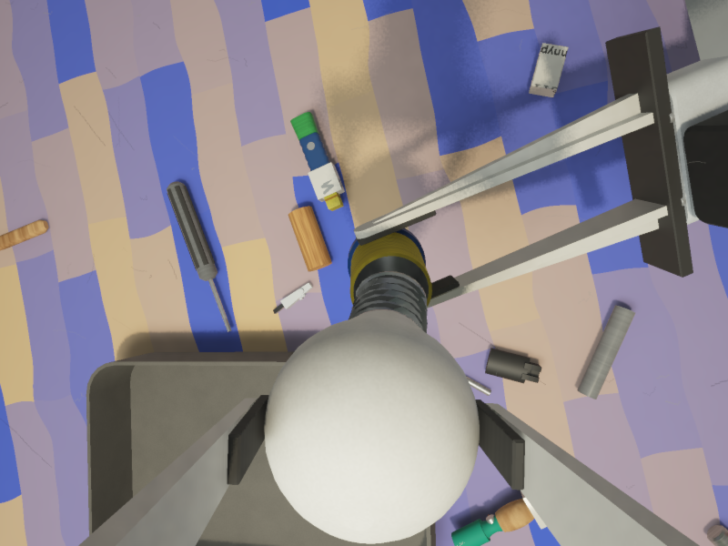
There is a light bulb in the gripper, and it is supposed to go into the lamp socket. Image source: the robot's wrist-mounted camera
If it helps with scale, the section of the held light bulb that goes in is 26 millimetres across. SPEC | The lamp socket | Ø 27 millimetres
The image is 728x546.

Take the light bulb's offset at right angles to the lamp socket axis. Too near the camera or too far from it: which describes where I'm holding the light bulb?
Too far from it.

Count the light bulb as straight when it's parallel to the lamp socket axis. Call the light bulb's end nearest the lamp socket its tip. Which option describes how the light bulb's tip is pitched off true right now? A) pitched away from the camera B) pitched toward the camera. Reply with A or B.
B

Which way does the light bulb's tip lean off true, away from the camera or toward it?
Toward

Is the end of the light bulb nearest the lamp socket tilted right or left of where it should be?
right
